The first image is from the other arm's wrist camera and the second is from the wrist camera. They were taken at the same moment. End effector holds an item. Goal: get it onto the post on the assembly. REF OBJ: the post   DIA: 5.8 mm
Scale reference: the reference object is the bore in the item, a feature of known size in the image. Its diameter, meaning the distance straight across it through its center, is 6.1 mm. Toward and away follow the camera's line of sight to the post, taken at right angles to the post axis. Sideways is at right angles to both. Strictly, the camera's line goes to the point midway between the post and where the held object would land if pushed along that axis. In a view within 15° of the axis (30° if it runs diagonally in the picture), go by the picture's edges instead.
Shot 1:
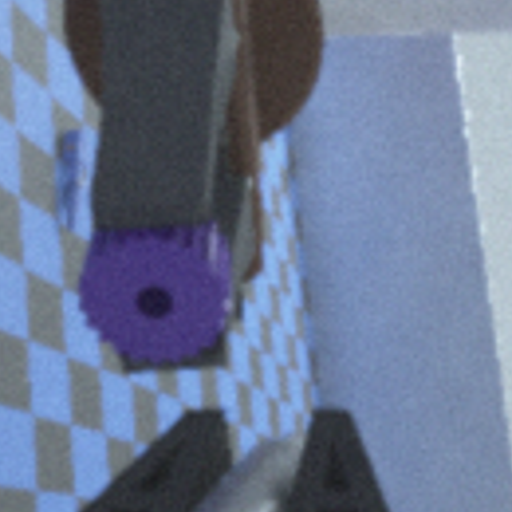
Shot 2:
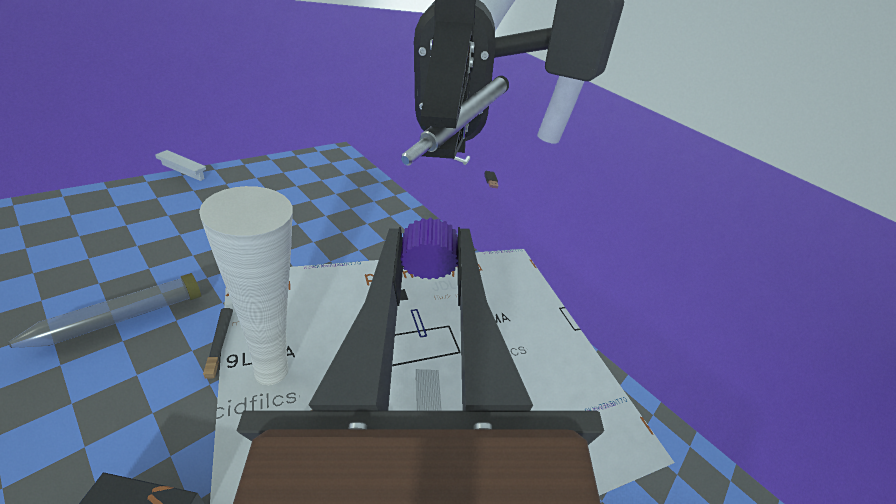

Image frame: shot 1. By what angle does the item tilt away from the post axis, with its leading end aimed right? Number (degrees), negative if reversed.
7
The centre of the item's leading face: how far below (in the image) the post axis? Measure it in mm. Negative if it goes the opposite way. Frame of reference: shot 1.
-21.1
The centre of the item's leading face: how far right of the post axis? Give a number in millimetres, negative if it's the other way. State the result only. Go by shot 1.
-23.8
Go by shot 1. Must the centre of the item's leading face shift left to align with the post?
No
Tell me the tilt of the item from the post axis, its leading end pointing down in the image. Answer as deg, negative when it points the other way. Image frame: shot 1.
28
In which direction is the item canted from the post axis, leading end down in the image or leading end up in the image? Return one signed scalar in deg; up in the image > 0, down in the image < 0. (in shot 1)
-28
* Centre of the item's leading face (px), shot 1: (154, 302)
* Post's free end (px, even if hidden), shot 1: (294, 448)
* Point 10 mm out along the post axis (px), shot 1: (302, 436)
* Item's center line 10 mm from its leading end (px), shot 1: (158, 271)
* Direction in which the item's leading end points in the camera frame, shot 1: [0.17, 0.58, -0.79]
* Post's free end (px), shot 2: (405, 160)
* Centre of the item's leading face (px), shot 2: (430, 237)
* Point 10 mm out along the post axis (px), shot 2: (392, 170)
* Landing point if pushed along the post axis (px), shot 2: (447, 218)
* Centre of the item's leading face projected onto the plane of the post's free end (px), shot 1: (127, 307)
